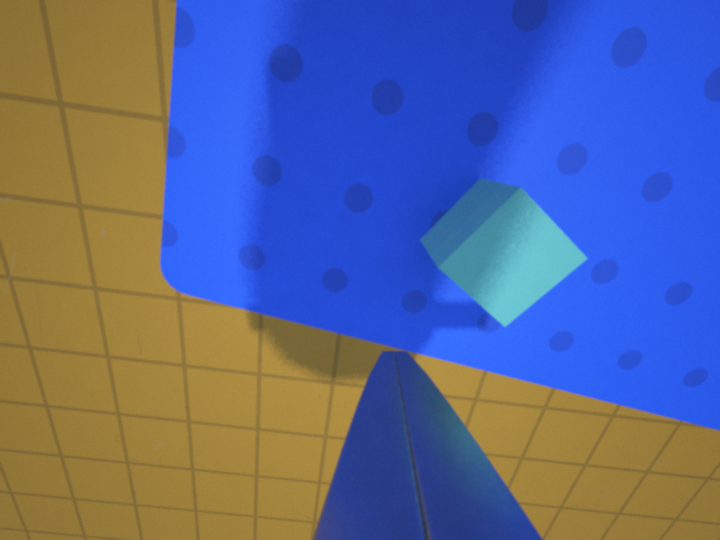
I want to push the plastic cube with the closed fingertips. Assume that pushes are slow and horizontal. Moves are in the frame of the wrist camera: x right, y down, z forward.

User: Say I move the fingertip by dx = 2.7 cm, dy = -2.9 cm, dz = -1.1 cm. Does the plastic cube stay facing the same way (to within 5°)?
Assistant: Yes

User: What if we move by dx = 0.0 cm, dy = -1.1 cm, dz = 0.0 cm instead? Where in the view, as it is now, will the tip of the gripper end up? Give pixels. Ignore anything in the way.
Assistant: (393, 330)

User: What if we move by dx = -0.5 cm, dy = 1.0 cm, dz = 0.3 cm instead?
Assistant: (378, 383)
